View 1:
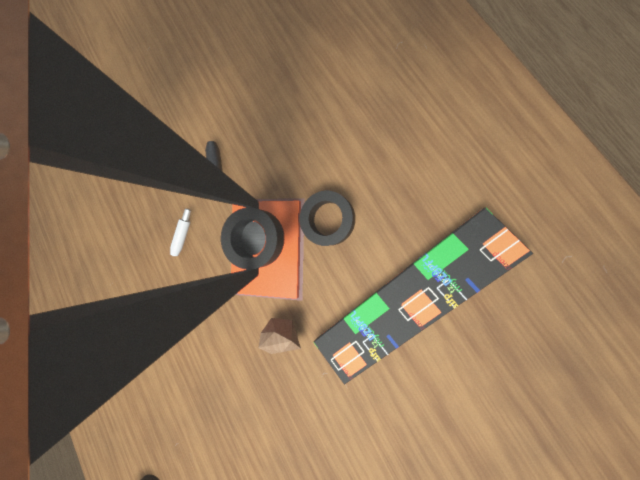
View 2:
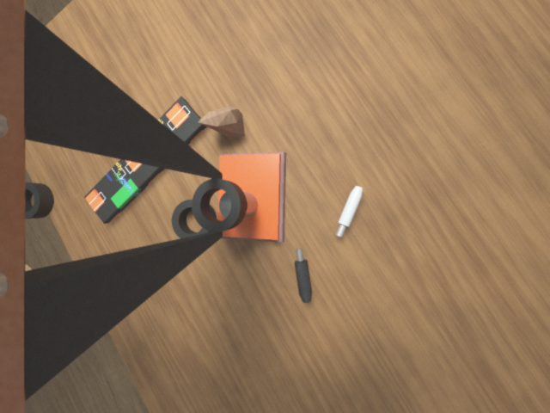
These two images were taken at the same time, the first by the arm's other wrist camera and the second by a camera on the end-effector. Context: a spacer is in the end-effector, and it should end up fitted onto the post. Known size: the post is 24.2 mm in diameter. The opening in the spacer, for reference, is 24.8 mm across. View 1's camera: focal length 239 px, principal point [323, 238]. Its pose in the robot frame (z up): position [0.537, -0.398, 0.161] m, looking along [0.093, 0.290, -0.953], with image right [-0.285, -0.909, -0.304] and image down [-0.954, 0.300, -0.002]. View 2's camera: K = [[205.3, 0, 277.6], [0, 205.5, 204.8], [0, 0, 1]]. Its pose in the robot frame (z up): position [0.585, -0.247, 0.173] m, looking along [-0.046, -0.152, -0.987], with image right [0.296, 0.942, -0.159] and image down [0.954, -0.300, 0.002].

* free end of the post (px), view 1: [249, 238]
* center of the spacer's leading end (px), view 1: [257, 238]
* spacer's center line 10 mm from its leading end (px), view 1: [249, 238]
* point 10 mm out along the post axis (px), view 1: [240, 238]
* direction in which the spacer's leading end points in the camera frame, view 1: [0.23, 0.00, 0.97]
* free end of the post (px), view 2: [232, 205]
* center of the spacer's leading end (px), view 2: [223, 205]
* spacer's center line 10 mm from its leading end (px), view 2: [217, 205]
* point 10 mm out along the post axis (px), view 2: [226, 205]
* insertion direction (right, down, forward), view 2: [0.23, 0.00, 0.97]
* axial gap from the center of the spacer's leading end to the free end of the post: 1 mm
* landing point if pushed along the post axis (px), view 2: [224, 205]
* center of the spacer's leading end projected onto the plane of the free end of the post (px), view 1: [258, 238]

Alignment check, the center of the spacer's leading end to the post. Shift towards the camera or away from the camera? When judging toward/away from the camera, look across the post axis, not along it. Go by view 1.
away

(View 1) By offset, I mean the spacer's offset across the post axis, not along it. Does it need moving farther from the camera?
Yes.
